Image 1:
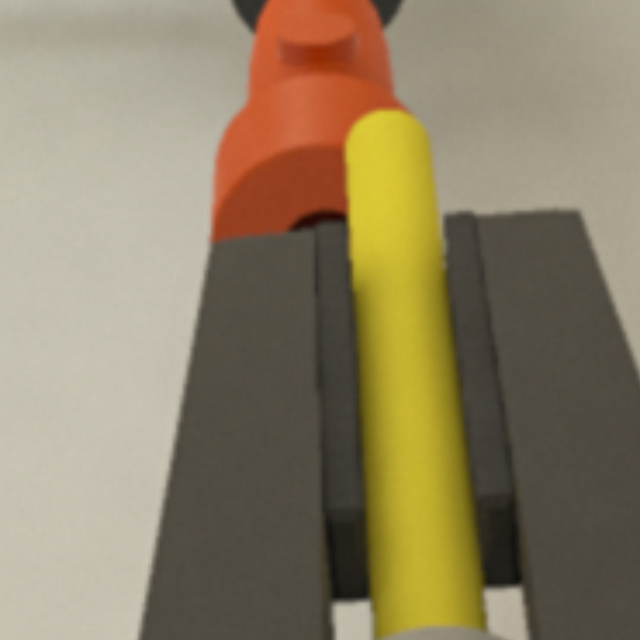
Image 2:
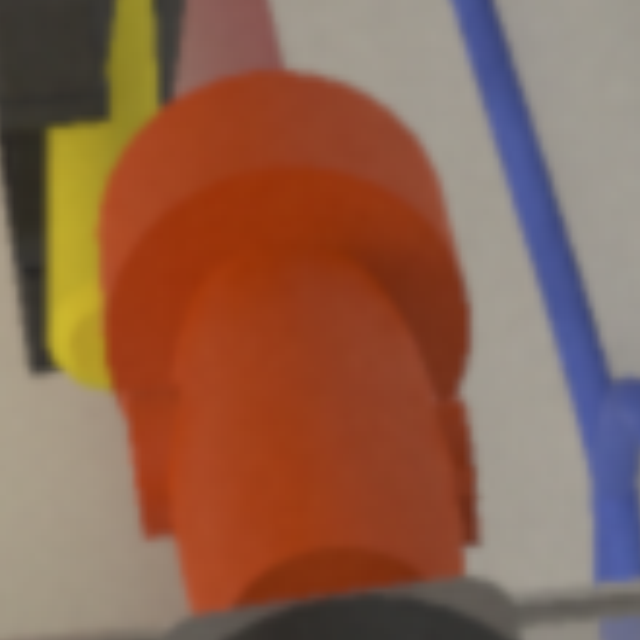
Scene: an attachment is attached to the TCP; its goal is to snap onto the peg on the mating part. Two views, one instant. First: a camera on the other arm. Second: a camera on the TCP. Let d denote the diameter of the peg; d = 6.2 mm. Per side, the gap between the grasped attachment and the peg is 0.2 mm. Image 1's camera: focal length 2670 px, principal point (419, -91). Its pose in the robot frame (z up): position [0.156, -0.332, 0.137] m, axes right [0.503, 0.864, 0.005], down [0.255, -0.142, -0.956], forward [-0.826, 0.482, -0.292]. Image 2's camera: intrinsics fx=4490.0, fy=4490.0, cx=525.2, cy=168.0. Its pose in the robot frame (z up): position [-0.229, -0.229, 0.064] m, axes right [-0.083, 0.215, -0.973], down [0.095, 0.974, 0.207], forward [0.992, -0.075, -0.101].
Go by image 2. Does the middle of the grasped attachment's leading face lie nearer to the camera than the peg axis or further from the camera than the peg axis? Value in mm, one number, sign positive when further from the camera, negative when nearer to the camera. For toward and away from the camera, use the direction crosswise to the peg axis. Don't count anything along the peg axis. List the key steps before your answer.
Image 2: leading end at (272, 231), peg at (111, 344)
Image 1: leading end at (325, 249), peg at (387, 142)
Let g be the gap along the axis, d the offset away from image 2's camera, and s the offset to the right in image 2
s ≈ 8.4 mm
In image 2 it looks -5.3 mm out along the axis: 0.41 g + 0.91 d - 0.04 s = -5.3
In image 1 it looks -5.3 mm across the axis (right is positive): 1.0 d + 0.03 s = -5.3
Solving: g = 0.2 mm, d = -5.6 mm
Answer: -5.6
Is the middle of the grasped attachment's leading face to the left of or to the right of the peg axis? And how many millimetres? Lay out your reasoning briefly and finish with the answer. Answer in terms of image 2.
Leading end at (272, 231), peg at (111, 344)
Gap along the axis ≈ 0.3 mm
Pushed straight on, it lands at (272, 229)
Its miss has a component of 169.0 px to the right
Scale that way ≈ 20.1 px/mm
Offset = 169.0 / 20.1 = 8.4 mm
Answer: right, 8.4 mm
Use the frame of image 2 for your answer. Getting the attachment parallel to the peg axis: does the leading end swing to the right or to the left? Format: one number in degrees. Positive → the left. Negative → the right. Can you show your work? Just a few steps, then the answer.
Leading end at (272, 231)
30 mm back along its center line: (313, 499)
If it were straight, that would be at (304, 499)
The difference has a component of 9.7 px to the right
At about 23.0 px/mm, that's 9.7 / 23.0 = 0.4 mm
Its rear end leans asin(0.4 / 30) = 1° that way, so its leading end points to the left
Answer: -1
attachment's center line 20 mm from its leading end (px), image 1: (322, 134)
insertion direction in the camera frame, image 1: [0.05, 0.36, -0.93]
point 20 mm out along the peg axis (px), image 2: (116, 523)
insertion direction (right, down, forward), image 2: [-0.10, -0.38, 0.92]
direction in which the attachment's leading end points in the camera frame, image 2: [-0.11, -0.38, 0.92]
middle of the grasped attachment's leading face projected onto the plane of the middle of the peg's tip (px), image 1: (325, 251)
